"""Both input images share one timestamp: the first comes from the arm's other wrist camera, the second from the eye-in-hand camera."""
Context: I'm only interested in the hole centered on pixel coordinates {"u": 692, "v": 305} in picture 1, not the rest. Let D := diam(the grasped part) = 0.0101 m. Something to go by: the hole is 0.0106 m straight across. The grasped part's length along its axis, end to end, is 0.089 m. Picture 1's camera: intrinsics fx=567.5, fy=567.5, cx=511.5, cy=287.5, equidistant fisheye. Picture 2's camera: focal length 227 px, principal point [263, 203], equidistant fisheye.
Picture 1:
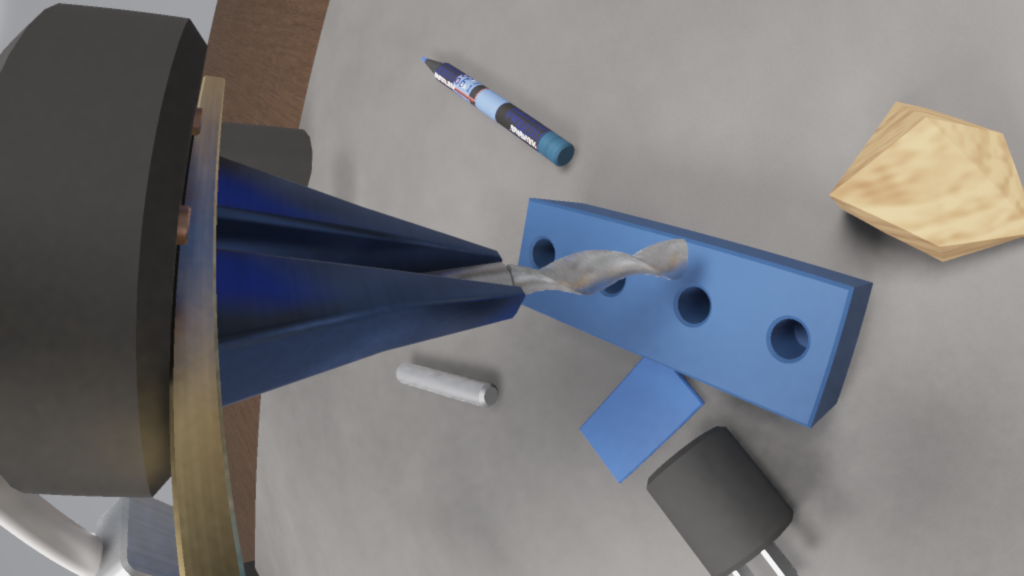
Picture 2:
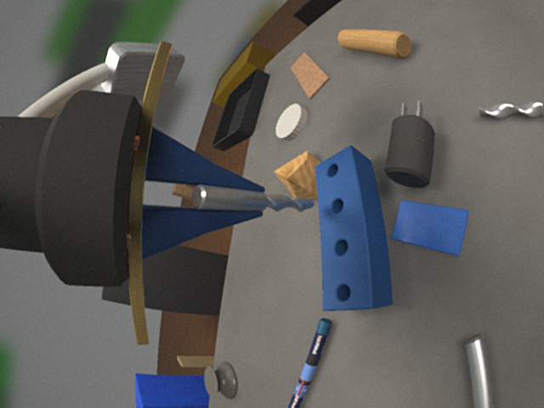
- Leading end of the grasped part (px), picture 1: [682, 258]
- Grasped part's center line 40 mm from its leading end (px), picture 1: [543, 279]
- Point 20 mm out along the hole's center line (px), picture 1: [655, 310]
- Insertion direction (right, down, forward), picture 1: [0.72, -0.04, 0.69]
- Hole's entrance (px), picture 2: [336, 205]
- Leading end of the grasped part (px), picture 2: [308, 205]
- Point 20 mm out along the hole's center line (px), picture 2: [317, 197]
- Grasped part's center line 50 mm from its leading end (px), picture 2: [260, 201]
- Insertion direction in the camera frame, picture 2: [0.82, 0.27, 0.51]
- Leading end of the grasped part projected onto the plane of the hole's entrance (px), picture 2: [321, 210]
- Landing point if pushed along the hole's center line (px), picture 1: [706, 258]

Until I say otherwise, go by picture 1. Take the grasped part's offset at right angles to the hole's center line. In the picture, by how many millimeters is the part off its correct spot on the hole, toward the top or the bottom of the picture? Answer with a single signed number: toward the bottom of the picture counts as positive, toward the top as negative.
-12.7 mm

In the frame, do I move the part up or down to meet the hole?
down

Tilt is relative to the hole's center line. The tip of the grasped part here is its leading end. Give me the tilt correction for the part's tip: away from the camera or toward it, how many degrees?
Away from the camera, 20°

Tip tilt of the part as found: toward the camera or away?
As found, the tip is tilted 20° toward the camera.

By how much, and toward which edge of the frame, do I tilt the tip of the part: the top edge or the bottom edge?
5° toward the bottom edge

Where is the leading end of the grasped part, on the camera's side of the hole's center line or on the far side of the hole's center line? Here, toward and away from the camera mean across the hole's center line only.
Camera's side

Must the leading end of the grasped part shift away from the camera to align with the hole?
Yes

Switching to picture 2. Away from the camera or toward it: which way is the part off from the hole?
away

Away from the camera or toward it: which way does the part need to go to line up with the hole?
toward
